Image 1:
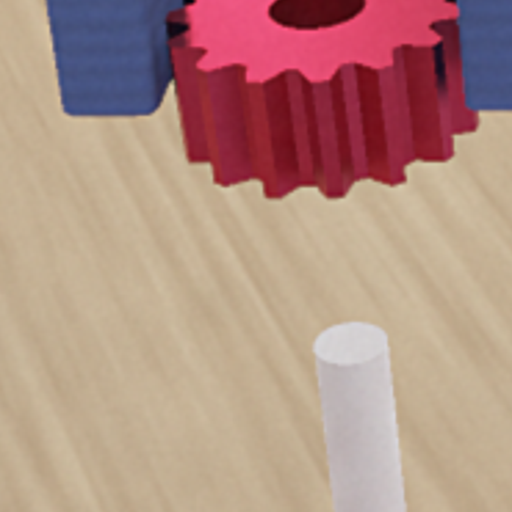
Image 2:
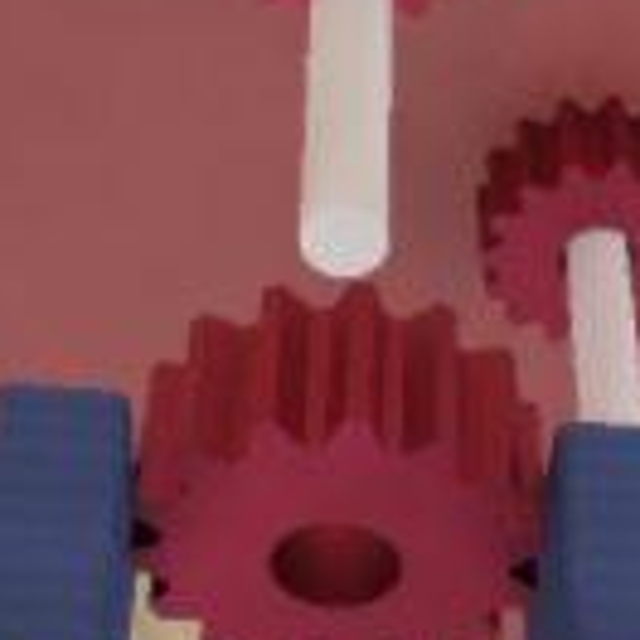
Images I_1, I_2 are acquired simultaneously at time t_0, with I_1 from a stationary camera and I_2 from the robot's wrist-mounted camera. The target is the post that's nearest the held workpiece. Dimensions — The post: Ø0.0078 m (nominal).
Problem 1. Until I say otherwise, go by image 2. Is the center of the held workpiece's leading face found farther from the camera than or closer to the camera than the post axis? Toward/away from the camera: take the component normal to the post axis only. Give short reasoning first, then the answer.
Image 2: leading end at (341, 433), post at (344, 242)
Image 1: leading end at (332, 121), post at (350, 343)
Let g be the gap along the axis, d the offset away from image 2's camera, and s the offset to the right in image 2
s ≈ 0.2 mm
In image 2 it looks 14.2 mm out along the axis: 0.65 g + 0.76 d = 14.2
In image 1 it looks 22.7 mm out along the axis: 0.83 g - 0.56 d - 0.09 s = 22.7
Solving: g = 25.3 mm, d = -3.0 mm
=> closer
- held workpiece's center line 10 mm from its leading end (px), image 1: (320, 35)
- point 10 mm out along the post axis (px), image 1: (341, 264)
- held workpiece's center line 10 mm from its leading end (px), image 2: (337, 532)
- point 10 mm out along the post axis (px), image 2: (342, 322)
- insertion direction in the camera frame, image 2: [0.00, -0.84, 0.55]
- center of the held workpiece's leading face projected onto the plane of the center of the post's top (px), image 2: (347, 214)
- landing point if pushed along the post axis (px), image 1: (355, 327)
